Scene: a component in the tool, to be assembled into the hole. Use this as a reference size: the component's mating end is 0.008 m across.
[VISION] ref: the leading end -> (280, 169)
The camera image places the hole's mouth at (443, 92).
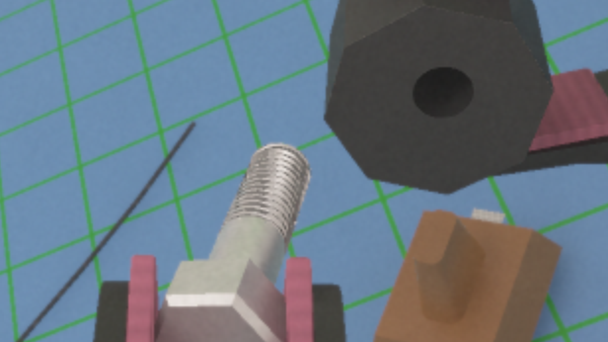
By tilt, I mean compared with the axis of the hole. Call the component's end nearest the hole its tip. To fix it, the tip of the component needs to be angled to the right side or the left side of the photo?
It needs to be angled to the left side.
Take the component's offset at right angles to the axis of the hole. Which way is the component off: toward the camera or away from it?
Toward the camera, 2.8 mm.
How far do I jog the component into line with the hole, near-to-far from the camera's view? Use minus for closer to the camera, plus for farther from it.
+2.8 mm
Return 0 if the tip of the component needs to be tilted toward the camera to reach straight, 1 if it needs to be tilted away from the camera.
0
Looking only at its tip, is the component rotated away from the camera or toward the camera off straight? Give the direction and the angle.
Away from the camera, 6.2°
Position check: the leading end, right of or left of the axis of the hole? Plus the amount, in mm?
20.9 mm left
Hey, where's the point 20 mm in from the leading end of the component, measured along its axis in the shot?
(246, 259)
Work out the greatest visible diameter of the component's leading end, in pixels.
61
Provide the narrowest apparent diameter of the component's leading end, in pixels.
52
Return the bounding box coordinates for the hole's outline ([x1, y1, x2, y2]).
[412, 66, 473, 117]
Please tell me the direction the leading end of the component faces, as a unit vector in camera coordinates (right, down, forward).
[0.24, -0.53, 0.82]
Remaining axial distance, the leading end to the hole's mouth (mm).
22.3 mm
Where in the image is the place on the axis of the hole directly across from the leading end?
(450, 190)
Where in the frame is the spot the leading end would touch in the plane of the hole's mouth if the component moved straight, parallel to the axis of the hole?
(291, 75)
